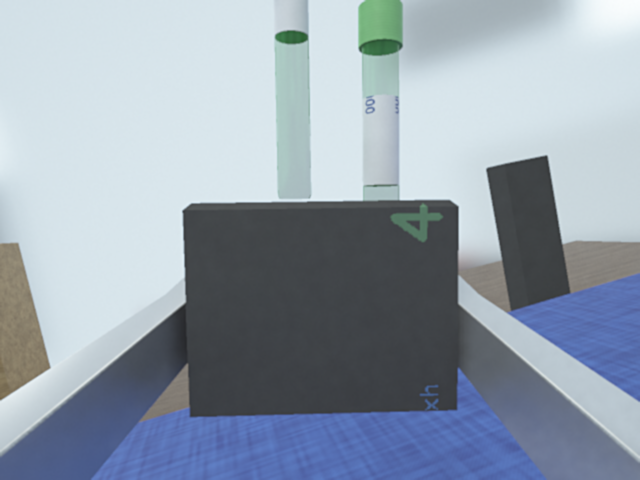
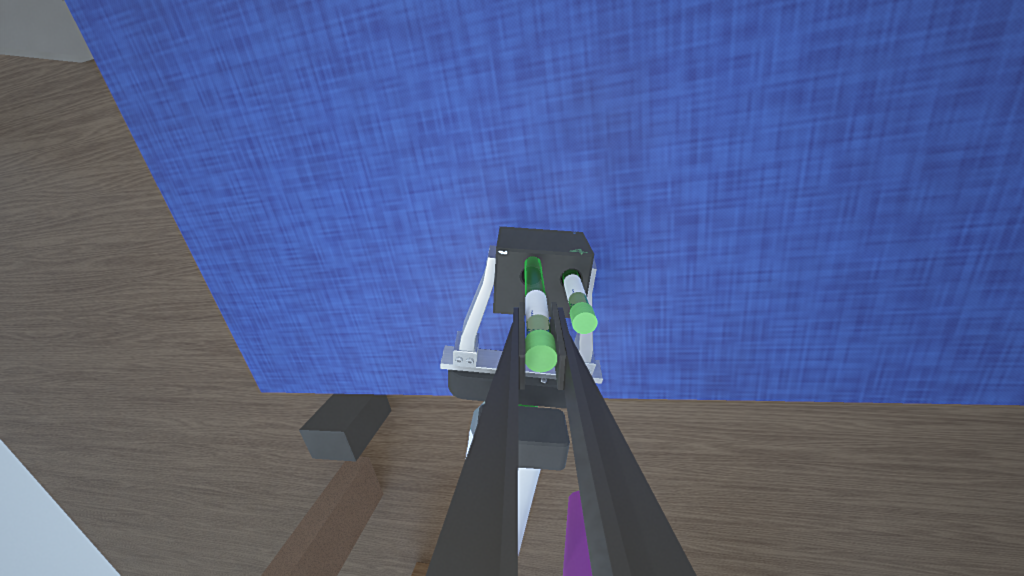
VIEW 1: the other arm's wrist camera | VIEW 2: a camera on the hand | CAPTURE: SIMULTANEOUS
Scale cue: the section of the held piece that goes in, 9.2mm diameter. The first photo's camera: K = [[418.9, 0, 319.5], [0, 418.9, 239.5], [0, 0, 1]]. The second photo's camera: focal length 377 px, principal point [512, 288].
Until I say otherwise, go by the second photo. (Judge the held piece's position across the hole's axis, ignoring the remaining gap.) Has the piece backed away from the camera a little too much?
No

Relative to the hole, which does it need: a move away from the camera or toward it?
away

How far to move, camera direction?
8.1 mm away from the camera.

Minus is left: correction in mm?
-1.4 mm
